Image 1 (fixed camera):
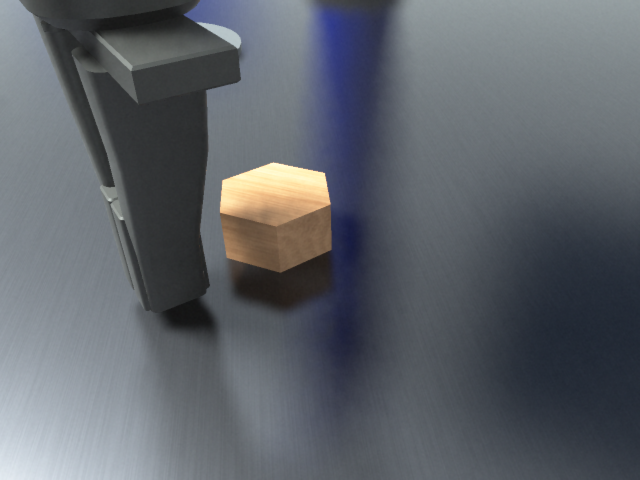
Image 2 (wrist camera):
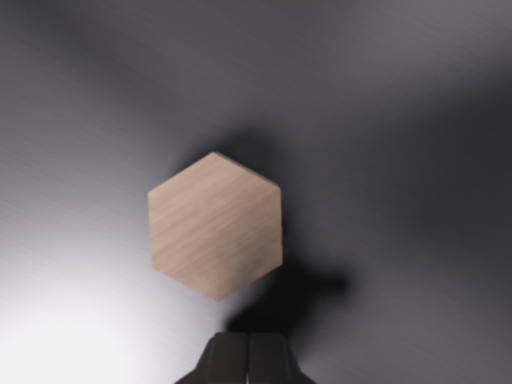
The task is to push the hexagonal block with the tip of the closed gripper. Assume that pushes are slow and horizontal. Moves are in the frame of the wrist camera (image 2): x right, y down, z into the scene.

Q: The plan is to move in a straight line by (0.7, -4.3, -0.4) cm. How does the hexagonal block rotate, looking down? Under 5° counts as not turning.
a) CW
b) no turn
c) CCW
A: c

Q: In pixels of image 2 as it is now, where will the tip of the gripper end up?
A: (272, 212)

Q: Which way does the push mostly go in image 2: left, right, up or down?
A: up
